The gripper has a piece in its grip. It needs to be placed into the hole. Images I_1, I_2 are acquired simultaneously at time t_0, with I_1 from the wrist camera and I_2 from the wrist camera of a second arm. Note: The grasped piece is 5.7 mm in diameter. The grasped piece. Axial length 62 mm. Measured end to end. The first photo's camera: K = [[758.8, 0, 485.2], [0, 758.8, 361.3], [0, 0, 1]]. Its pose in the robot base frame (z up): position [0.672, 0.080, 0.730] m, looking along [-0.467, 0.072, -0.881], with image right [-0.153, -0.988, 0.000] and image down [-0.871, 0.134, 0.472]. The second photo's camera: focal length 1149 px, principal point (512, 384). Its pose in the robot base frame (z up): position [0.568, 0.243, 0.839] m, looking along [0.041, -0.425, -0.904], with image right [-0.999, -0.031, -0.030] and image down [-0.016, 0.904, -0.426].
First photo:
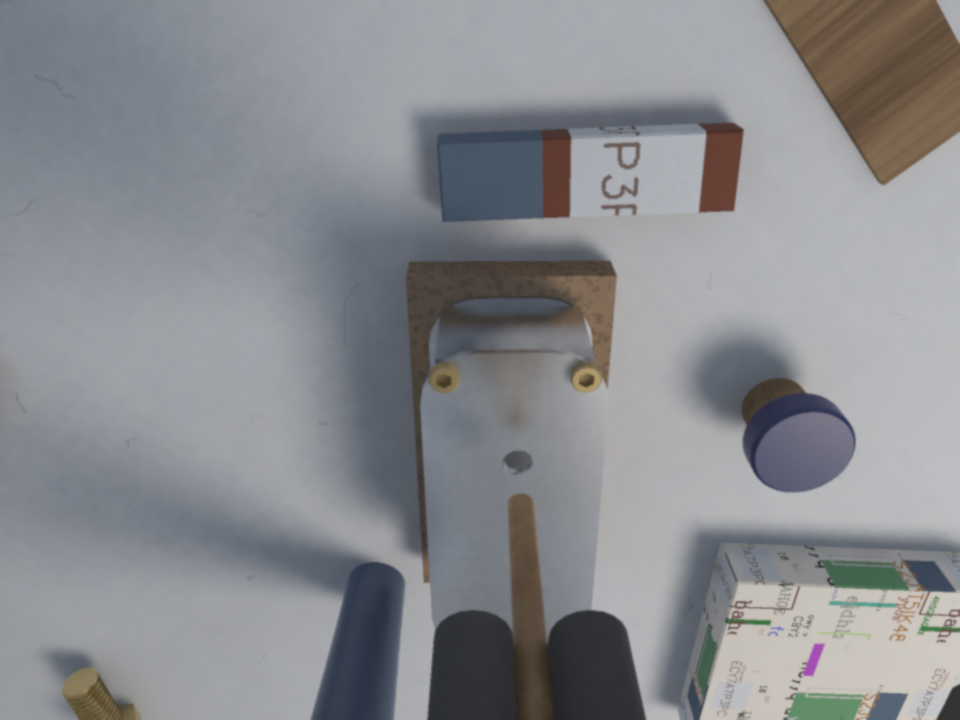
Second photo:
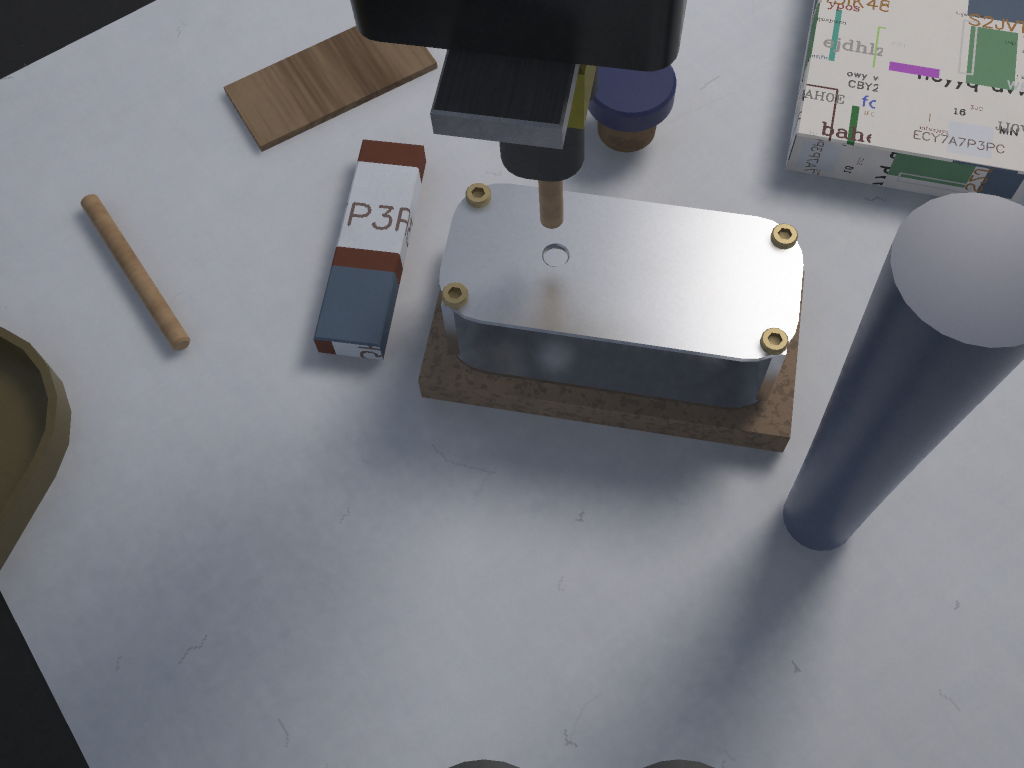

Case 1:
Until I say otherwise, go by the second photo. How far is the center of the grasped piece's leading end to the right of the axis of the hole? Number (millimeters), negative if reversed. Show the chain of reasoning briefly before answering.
Tip at (551, 220), hole at (555, 255)
Gap along the axis ≈ 15.5 mm
Pushed straight in, it lands at (551, 254)
Its miss has a component of 3.9 px to the left
Scale that way ≈ 3.92 px/mm
Offset = 3.9 / 3.92 = 1.0 mm
Answer: -1.0
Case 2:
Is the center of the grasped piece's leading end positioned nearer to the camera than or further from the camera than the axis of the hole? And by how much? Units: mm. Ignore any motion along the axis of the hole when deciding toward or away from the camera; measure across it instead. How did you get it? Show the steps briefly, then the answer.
The second photo: tip at (551, 220), hole at (555, 255)
The first photo: tip at (520, 502), hole at (517, 462)
Let g be the gap along the axis, d the offset away from the second photo's camera, and s the offset to the right in the second photo
s ≈ -1.0 mm
In the second photo it looks 8.3 mm out along the axis: 0.52 g + 0.85 d = 8.3
In the first photo it looks 8.3 mm out along the axis: 0.59 g - 0.08 d + 0.81 s = 8.3
Solving: g = 15.5 mm, d = 0.3 mm
Answer: 0.3 mm further
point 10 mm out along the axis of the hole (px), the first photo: (519, 489)
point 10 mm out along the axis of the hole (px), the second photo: (555, 233)
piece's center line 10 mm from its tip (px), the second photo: (551, 196)
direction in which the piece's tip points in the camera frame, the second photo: [0.05, 0.43, 0.90]
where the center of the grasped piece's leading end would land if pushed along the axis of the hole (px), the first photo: (517, 459)
